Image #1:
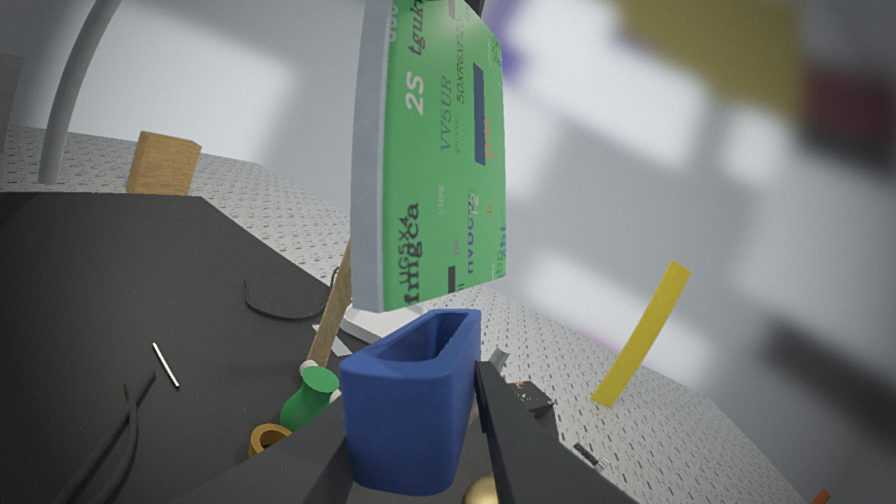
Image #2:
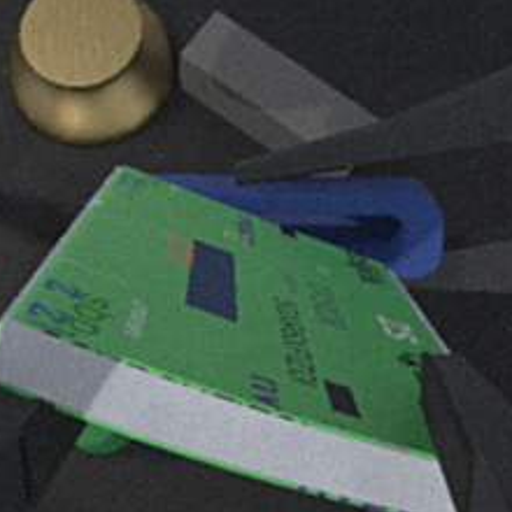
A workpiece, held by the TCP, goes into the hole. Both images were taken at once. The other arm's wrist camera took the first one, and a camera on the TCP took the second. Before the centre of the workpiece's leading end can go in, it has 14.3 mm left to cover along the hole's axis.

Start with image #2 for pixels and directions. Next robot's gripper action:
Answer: Swing the workpiece's tail end 6° to the left and 2° away from the viewer, pivoting on its leading end. Twist it 22° anticlockwise, as seen from its tail end. Shift the workpiece 3 mm to the right and 5 mm away from the viewer. Then push it straight in.
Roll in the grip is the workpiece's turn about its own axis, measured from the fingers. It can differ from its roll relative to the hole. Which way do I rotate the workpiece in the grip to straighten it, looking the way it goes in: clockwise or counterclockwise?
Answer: counterclockwise
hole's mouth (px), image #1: (435, 327)
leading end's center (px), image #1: (450, 287)
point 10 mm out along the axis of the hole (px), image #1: (435, 299)
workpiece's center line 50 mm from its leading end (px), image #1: (450, 151)
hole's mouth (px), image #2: (260, 239)
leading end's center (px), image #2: (249, 235)
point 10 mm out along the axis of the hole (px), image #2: (258, 248)
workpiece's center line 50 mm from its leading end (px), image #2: (257, 293)
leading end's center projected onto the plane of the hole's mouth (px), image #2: (252, 222)
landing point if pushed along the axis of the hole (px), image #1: (450, 326)
